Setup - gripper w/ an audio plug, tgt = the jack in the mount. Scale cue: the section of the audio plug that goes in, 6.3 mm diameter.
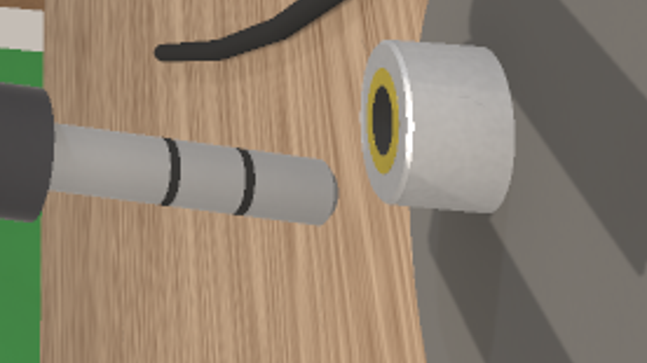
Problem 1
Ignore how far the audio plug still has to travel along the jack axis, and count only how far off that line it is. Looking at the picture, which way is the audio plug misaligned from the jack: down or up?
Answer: Down
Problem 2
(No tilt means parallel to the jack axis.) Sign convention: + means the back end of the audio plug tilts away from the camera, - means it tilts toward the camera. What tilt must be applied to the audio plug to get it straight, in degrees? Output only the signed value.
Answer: +13
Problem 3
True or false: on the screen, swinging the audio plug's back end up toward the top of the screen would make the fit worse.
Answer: True
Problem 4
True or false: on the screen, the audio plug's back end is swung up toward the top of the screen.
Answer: True
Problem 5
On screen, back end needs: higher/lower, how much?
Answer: Lower, 3°
